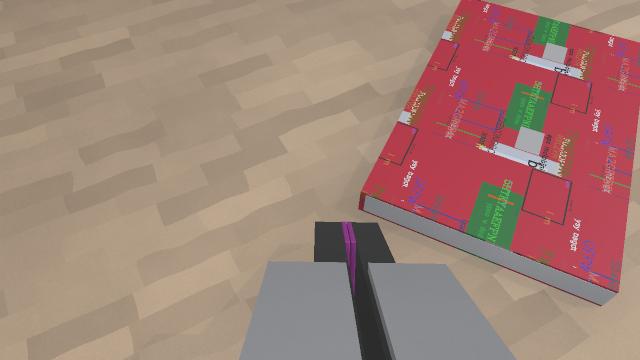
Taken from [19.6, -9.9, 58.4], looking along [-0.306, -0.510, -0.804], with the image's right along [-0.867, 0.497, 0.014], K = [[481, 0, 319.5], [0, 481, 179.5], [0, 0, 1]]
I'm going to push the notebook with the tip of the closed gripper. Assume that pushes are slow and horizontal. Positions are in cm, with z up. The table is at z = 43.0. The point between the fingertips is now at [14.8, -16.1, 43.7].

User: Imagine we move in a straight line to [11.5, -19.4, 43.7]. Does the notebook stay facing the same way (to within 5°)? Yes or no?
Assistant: No

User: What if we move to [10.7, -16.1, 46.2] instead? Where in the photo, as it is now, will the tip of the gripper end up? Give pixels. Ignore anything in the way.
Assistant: [457, 157]
